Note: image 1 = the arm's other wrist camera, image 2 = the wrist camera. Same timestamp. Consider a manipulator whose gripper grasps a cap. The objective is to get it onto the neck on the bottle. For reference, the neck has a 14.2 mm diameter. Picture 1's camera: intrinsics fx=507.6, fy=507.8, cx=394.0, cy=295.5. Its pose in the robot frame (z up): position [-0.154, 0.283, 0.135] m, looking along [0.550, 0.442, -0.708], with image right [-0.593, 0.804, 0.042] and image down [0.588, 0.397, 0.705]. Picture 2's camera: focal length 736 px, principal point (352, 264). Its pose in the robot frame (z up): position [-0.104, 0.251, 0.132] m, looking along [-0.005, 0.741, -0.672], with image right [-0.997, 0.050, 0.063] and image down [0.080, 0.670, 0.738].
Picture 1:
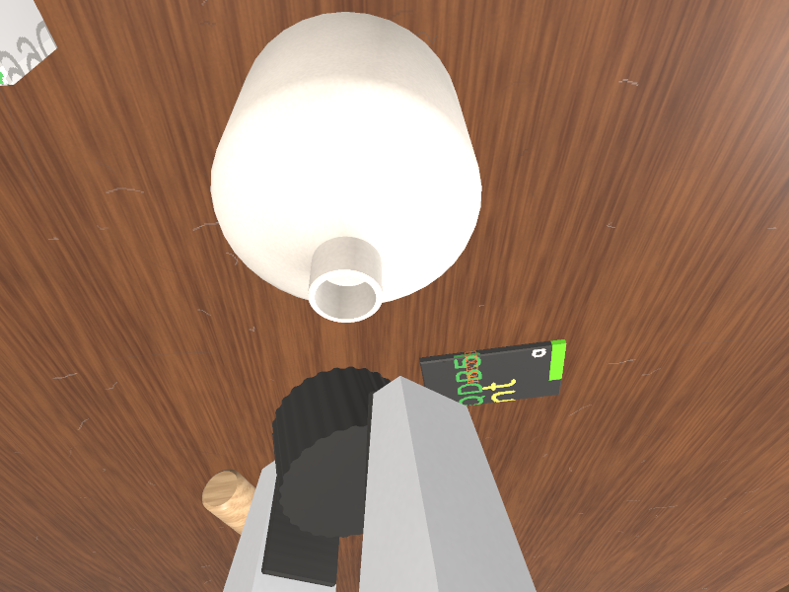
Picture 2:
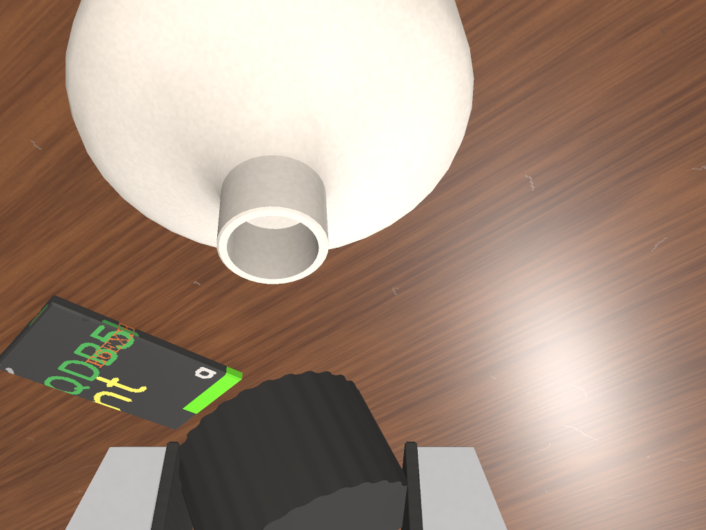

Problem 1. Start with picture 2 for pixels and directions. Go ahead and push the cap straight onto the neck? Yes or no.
No. Swing the cap's back end 21° left, pivoting on its leading end. Then guide it straight on.
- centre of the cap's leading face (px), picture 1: (339, 421)
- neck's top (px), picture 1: (345, 298)
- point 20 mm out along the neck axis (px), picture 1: (342, 386)
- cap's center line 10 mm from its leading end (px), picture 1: (353, 470)
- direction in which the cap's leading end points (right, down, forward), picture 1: [-0.27, -0.45, 0.85]
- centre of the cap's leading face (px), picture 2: (271, 435)
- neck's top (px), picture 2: (273, 248)
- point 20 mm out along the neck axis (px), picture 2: (271, 381)
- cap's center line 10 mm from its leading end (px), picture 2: (309, 522)
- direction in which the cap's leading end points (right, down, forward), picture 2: [-0.42, -0.68, 0.60]
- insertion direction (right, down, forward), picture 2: [-0.06, -0.74, 0.67]
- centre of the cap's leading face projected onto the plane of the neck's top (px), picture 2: (274, 247)
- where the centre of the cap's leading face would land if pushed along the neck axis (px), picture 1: (344, 297)
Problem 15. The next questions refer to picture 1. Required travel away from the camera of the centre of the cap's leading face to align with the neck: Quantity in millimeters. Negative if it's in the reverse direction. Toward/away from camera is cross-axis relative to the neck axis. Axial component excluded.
0
